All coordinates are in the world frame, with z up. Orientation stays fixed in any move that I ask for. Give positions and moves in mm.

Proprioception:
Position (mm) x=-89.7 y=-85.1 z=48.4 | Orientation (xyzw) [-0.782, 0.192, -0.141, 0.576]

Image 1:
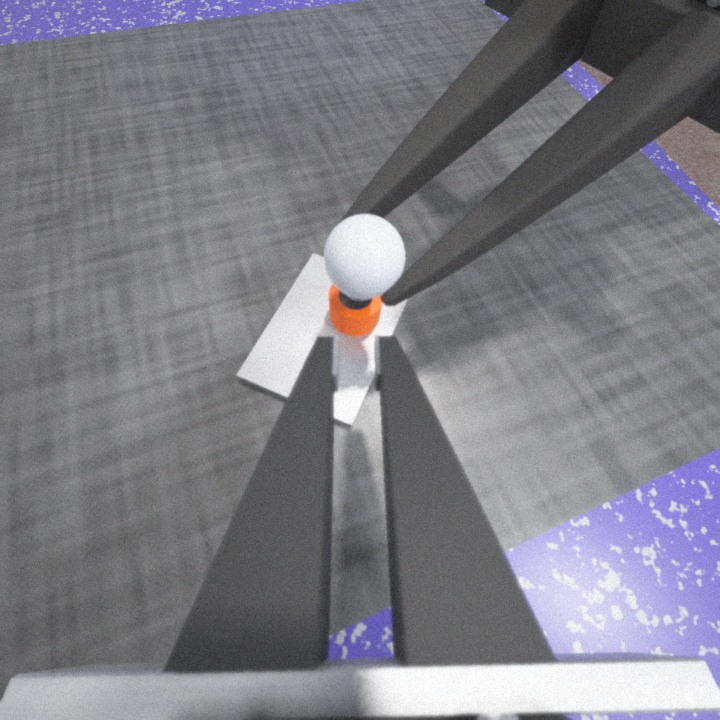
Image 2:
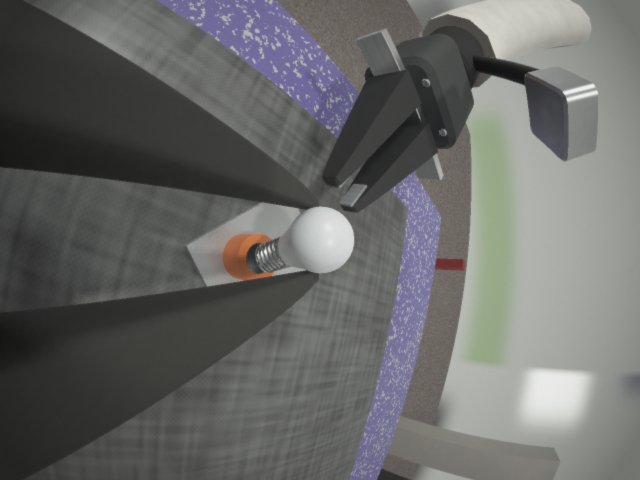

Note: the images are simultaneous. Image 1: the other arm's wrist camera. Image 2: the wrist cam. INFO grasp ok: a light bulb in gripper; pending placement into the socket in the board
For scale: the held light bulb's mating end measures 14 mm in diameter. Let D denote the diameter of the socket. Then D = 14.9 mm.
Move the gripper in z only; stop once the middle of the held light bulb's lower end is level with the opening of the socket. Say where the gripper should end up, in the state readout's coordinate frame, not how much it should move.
x=-89.7 y=-85.1 z=42.0
